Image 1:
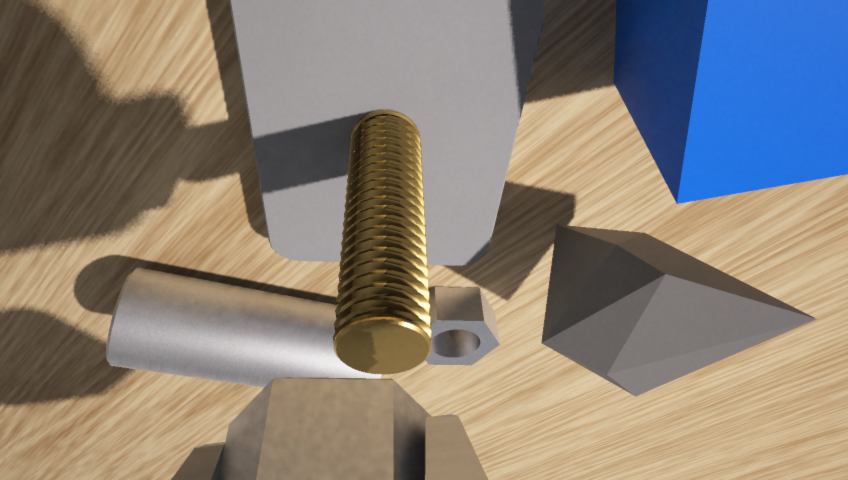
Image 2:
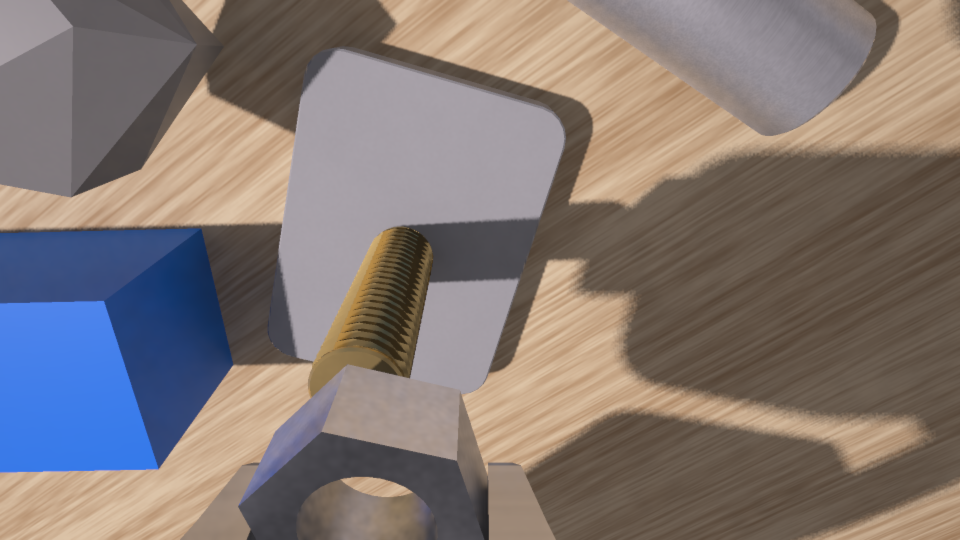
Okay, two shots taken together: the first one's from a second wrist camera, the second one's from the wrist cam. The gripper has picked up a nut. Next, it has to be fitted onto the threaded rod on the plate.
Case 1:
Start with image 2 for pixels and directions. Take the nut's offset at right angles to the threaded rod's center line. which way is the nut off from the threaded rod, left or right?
right
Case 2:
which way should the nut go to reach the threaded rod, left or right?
left
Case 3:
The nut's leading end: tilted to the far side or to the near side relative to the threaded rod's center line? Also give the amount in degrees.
1° to the far side
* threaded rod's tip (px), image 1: (382, 350)
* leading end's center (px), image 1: (337, 422)
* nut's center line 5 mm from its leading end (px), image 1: (333, 470)
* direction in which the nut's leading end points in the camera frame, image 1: [-0.03, -0.73, 0.68]
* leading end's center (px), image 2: (384, 451)
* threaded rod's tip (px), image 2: (356, 391)
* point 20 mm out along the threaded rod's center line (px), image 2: (309, 532)
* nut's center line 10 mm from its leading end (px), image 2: (367, 530)
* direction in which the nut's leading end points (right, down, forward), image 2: [-0.01, -0.39, 0.92]
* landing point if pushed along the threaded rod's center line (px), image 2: (396, 399)
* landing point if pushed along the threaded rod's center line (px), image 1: (342, 350)
